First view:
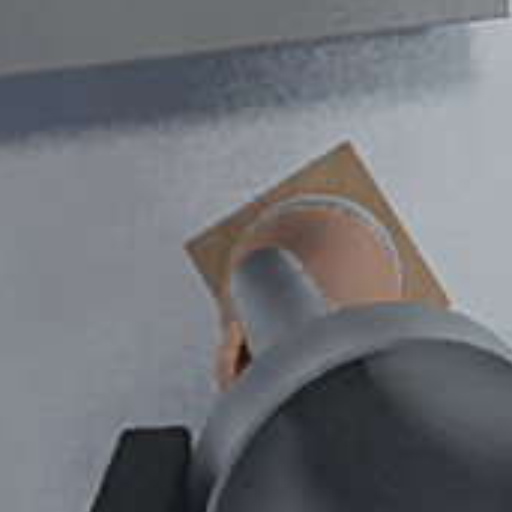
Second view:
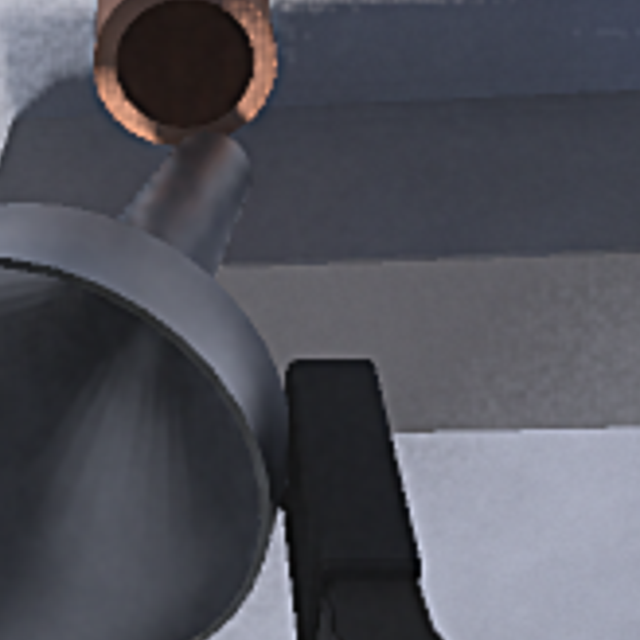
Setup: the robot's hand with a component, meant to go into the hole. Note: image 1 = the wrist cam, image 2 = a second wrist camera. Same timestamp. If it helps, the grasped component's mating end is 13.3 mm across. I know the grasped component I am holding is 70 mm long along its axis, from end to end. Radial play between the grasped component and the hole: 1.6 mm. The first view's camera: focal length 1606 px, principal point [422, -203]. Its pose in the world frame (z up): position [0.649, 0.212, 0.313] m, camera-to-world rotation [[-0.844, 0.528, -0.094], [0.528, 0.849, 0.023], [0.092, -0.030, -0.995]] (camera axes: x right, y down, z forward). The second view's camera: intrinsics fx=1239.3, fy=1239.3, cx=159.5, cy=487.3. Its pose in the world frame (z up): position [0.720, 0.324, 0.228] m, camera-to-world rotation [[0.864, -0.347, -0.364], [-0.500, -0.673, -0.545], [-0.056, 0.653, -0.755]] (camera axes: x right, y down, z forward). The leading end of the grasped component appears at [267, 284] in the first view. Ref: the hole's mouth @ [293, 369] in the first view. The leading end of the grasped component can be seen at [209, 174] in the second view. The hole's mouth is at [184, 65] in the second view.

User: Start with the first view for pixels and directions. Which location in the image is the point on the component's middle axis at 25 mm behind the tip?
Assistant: [304, 354]
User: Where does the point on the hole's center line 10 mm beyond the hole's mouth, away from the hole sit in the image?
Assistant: [290, 385]
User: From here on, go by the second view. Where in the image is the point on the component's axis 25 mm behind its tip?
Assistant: [160, 256]
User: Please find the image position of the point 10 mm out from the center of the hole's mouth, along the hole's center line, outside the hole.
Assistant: [186, 109]
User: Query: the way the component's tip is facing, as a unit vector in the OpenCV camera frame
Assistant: [0.24, -0.56, 0.79]
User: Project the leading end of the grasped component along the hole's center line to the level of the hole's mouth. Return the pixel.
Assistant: [208, 157]
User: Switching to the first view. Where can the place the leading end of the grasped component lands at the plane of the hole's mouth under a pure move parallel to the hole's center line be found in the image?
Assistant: [269, 279]
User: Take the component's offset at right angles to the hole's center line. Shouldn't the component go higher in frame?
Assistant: No
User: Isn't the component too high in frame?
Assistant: Yes
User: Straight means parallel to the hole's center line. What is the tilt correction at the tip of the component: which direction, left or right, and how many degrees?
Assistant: Right, 15°
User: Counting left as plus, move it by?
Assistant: -3.7 mm
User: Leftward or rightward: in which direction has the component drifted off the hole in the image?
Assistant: Leftward
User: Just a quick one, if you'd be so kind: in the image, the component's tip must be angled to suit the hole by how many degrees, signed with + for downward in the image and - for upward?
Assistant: +11°
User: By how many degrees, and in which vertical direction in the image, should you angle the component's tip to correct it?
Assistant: 11° down
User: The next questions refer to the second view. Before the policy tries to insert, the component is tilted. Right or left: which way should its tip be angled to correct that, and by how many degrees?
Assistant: Left, 14 degrees
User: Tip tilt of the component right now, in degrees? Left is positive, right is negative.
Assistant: -14°
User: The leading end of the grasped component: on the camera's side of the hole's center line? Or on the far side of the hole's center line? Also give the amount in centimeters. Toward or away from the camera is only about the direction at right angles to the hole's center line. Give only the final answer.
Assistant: 1.26 cm to the far side
